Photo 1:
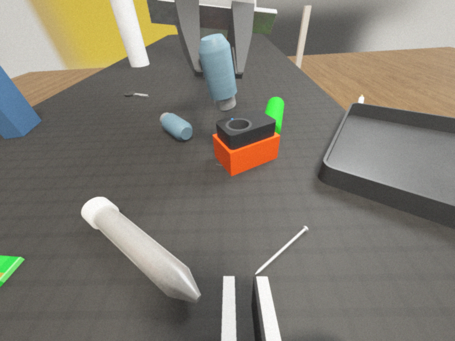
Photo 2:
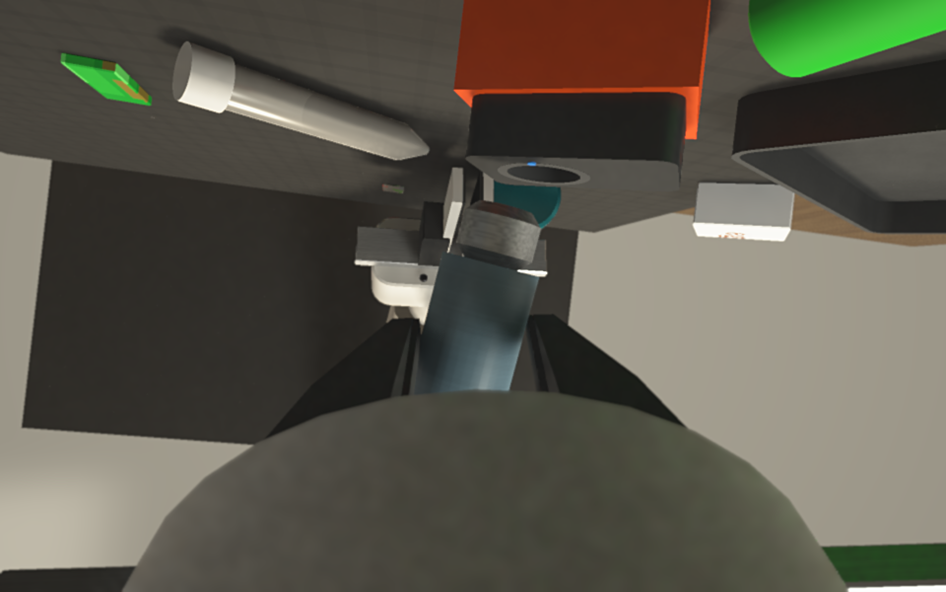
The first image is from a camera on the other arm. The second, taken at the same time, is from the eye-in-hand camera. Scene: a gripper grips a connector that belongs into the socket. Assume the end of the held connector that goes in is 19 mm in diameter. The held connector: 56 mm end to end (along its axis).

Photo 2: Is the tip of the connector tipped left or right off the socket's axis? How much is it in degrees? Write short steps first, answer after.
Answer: Tip at (505, 207)
30 mm back along its center line: (474, 327)
If it were straight, that would be at (491, 331)
The difference has a component of 18.0 px left
At about 4.12 px/mm, that's 18.0 / 4.12 = 4.4 mm
Its tail end leans asin(4.4 / 30) = 8° that way, so its tip points right
Answer: Right, 8°

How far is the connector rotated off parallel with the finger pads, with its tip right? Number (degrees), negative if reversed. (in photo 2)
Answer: +16

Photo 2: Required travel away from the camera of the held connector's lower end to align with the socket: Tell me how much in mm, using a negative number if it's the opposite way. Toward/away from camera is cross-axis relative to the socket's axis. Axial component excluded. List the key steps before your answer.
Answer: Photo 2: tip at (505, 207), socket at (543, 174)
Photo 1: tip at (226, 108), socket at (238, 124)
Let g be the gap along the axis, d the offset away from photo 2's camera, and s the offset to the right in photo 2
s ≈ -8.4 mm
In photo 2 it looks 8.6 mm out along the axis: 0.98 g + 0.21 d + 0.01 s = 8.6
In photo 1 it looks 15.0 mm out along the axis: 0.89 g - 0.45 d + 0.11 s = 15.0
Solving: g = 11.5 mm, d = -12.5 mm
Answer: +12.5
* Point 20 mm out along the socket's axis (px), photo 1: (238, 103)
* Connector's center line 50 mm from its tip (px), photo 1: (213, 46)
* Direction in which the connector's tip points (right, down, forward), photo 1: [0.19, 0.69, 0.70]
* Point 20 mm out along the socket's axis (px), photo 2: (534, 250)
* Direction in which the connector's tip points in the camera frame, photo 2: [0.25, -0.97, -0.06]
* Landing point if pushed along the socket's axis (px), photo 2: (511, 159)
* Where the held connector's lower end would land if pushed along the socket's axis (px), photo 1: (226, 119)

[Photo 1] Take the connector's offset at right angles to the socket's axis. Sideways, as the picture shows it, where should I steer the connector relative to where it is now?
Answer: Further right

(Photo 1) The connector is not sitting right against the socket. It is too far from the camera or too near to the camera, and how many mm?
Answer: Too far from the camera, by 10.7 mm.

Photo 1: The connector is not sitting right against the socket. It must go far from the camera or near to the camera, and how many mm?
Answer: Near to the camera, by 10.7 mm.
